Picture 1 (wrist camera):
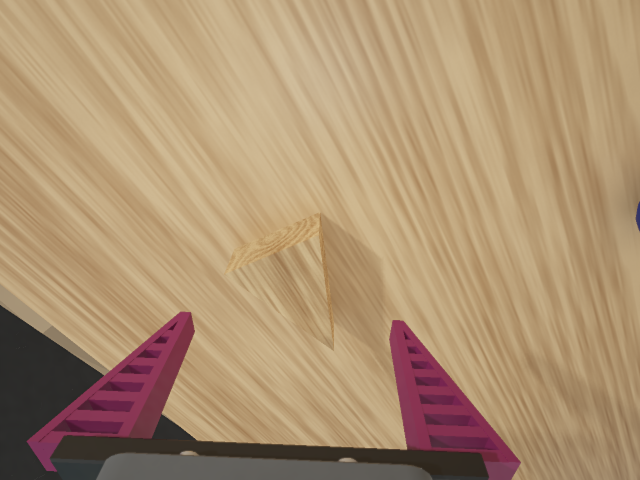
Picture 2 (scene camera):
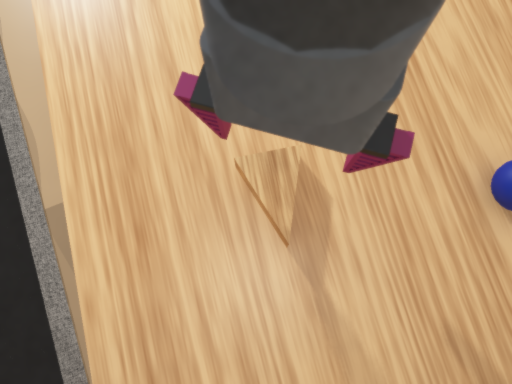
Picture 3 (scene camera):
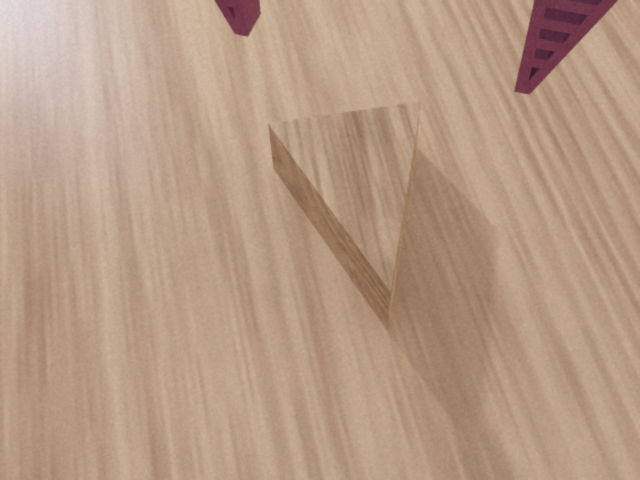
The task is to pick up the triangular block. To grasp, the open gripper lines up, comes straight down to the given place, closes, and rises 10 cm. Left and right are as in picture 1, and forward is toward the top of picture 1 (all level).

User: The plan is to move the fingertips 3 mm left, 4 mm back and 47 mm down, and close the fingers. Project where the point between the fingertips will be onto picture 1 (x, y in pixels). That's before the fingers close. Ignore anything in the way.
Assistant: (294, 259)

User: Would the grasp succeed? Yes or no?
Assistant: Yes

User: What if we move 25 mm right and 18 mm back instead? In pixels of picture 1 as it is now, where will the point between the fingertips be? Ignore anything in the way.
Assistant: (360, 362)
